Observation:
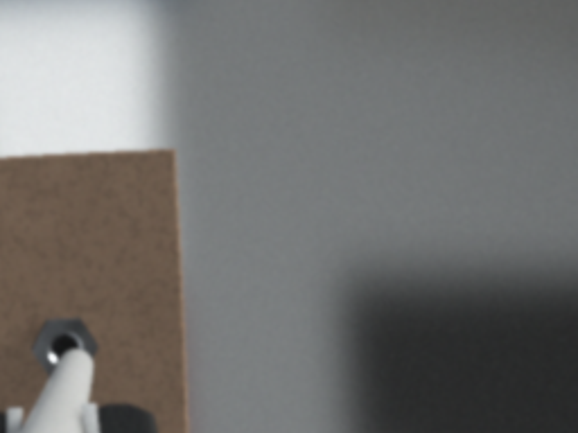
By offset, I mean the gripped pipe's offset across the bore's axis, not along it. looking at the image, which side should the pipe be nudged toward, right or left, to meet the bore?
left
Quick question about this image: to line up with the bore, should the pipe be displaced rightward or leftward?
It should be displaced leftward.
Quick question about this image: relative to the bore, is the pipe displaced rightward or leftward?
It's displaced rightward.
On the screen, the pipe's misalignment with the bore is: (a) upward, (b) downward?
(a) upward
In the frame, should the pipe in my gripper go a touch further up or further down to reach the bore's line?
down
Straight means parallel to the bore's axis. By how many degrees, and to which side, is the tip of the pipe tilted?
5° to the right
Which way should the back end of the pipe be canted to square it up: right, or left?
It should be canted right.
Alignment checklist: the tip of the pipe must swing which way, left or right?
left
